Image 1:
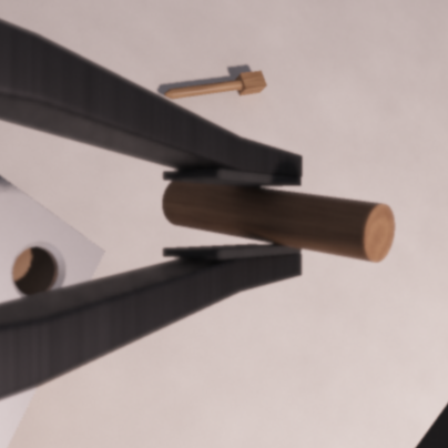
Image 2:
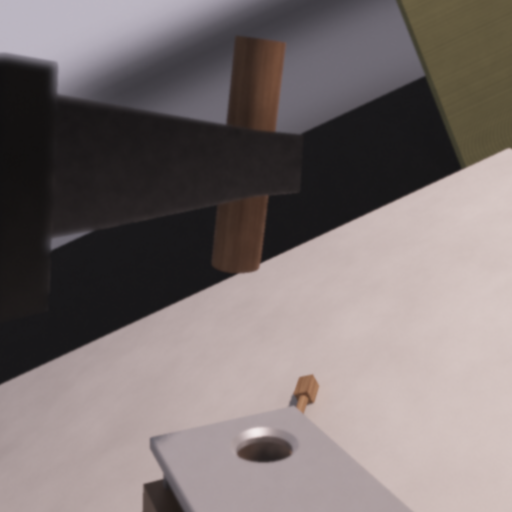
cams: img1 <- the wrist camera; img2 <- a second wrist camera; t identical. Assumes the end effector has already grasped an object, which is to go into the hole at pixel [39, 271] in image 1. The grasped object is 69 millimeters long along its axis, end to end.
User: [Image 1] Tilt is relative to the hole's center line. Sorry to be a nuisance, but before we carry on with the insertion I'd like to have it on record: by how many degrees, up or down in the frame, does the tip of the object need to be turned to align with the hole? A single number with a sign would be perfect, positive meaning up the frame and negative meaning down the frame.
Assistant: -7°

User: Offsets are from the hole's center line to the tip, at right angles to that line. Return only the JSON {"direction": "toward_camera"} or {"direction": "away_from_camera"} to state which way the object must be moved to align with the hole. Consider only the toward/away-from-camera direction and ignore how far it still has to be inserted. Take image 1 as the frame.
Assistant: {"direction": "toward_camera"}

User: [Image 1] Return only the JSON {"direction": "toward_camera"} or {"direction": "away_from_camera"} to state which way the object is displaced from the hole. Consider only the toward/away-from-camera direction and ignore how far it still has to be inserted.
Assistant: {"direction": "away_from_camera"}

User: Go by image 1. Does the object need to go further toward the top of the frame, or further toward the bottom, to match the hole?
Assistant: Further toward the bottom

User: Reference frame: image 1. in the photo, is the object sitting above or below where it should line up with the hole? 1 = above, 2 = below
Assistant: 1

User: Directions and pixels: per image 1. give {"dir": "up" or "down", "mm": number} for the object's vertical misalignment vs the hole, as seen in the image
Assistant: {"dir": "up", "mm": 22}

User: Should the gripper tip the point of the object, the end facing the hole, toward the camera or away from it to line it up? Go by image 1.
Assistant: Toward the camera

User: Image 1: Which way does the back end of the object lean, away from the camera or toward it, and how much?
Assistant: Toward the camera, 3 degrees.

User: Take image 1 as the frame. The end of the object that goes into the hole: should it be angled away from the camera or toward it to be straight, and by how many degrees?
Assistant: Toward the camera, 3°
